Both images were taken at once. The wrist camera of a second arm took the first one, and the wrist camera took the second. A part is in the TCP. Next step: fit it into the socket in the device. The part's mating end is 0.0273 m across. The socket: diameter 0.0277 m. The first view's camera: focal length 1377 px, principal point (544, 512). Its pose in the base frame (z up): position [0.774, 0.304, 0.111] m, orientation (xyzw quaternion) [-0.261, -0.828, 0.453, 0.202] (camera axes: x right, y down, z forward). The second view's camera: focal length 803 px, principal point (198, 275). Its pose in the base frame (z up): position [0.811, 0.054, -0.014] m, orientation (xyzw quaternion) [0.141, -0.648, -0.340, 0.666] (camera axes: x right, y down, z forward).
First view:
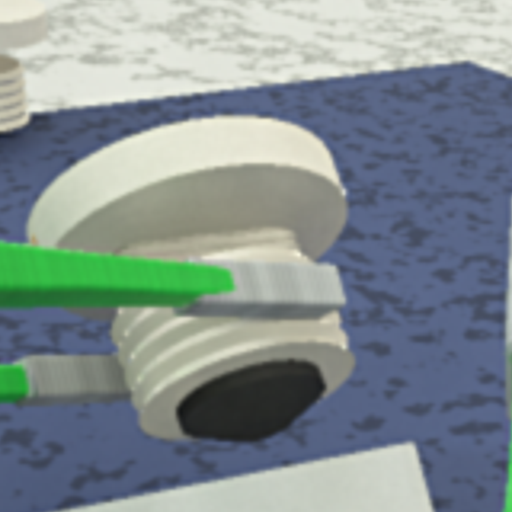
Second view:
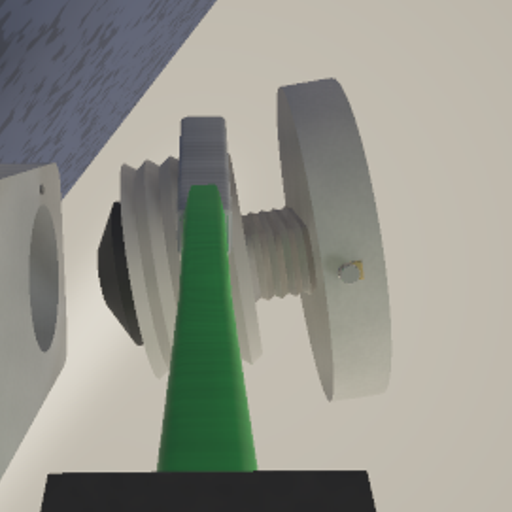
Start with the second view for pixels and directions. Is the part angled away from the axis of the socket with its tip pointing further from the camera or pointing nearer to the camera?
Further

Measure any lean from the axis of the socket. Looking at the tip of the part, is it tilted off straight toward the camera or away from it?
Away

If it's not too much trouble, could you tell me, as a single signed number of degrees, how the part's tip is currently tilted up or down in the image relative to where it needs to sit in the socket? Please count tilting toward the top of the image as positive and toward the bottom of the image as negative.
-9°

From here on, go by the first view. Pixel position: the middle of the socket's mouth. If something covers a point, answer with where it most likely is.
(277, 488)

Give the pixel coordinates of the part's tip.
(262, 430)

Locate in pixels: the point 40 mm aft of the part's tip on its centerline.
(196, 237)

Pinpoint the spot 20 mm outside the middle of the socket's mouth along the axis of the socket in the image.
(249, 383)

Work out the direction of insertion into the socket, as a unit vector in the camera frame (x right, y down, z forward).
[0.27, 0.96, -0.07]

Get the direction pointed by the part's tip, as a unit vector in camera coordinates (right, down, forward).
[0.35, 0.92, -0.19]

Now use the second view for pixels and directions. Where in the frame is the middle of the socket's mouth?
(45, 278)

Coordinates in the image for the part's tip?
(103, 277)

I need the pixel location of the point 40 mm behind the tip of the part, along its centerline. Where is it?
(315, 243)

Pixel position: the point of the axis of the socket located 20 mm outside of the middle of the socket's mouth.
(151, 277)

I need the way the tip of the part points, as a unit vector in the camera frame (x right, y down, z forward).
[-0.99, 0.16, 0.05]

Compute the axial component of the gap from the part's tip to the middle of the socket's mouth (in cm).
1.10 cm

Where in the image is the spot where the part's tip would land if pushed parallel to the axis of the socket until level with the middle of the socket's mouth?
(45, 278)

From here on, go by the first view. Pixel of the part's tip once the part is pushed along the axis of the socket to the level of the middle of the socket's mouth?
(277, 488)
